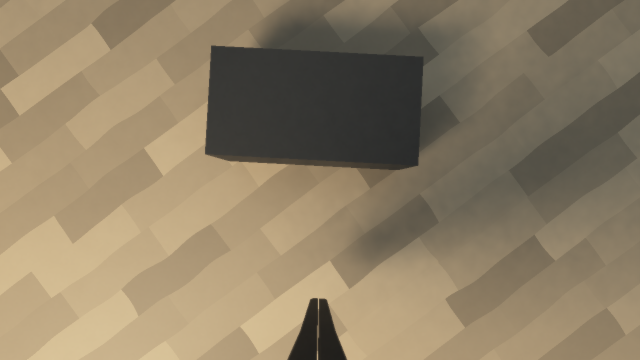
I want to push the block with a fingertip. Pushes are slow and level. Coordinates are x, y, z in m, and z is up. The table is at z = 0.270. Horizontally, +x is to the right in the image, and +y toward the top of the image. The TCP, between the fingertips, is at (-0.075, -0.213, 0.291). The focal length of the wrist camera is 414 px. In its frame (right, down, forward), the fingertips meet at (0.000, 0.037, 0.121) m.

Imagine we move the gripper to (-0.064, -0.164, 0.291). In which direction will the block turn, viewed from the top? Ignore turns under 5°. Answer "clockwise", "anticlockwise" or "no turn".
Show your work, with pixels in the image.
The push goes from (318, 305) to (353, 136).
In the image, it goes mostly up.
The center of mass is at (315, 114).
The push's line passes right of the center of mass.
Pushing up, right of the center of mass, turns it counterclockwise.
Answer: anticlockwise
